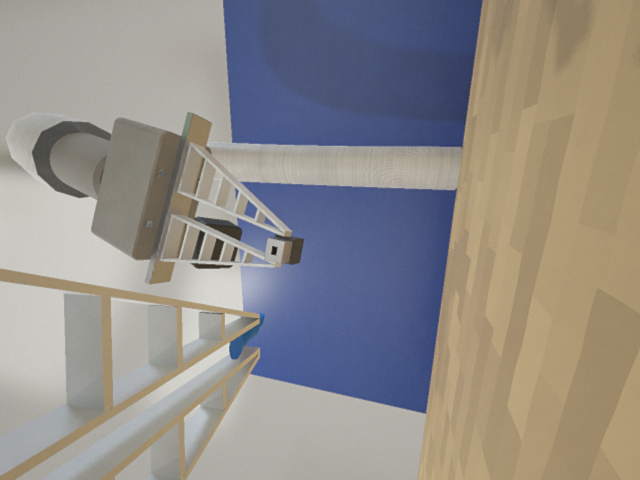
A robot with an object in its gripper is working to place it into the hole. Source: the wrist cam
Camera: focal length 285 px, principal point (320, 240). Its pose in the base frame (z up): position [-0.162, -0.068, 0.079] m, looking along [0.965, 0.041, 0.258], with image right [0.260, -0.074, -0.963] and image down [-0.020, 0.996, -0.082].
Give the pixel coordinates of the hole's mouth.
(274, 250)
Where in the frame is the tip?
(261, 317)
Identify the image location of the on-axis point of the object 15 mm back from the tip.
(250, 329)
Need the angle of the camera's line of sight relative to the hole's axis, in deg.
25.6
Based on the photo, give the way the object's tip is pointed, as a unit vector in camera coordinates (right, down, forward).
[0.07, -0.02, 1.00]
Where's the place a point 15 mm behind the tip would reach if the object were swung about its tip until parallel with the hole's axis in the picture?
(242, 329)
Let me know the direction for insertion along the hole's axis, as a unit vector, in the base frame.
[1.00, 0.00, -0.02]
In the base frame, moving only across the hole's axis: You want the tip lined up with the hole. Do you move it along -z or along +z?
+z
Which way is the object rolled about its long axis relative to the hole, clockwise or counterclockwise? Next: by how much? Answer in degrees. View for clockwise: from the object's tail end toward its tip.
Unclear from this view: probably between 2.0 degrees clockwise and 31.0 degrees counterclockwise. A closer look or another angle would help.
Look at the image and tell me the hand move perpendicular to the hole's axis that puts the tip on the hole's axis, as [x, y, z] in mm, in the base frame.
[0.2, -26.3, 8.5]
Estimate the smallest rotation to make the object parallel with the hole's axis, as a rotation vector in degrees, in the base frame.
[0, 12, -1]
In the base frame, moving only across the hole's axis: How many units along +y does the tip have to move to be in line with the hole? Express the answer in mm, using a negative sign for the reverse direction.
-26.3
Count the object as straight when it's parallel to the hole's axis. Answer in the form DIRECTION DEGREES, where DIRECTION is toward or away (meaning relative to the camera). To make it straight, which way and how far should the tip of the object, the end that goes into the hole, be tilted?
toward 11.7
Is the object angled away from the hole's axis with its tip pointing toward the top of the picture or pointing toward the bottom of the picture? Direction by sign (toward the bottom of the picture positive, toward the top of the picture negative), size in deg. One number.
-4.4
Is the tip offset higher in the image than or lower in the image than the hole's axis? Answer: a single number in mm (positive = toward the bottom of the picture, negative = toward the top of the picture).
27.5
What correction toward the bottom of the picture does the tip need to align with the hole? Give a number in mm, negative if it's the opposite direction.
-27.5
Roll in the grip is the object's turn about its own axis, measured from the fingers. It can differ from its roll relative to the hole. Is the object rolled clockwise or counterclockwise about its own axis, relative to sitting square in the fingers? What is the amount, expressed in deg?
Hard to tell from this view: probably between 29.0 degrees clockwise and 4.0 degrees counterclockwise. I'd look again from closer, or from another side.
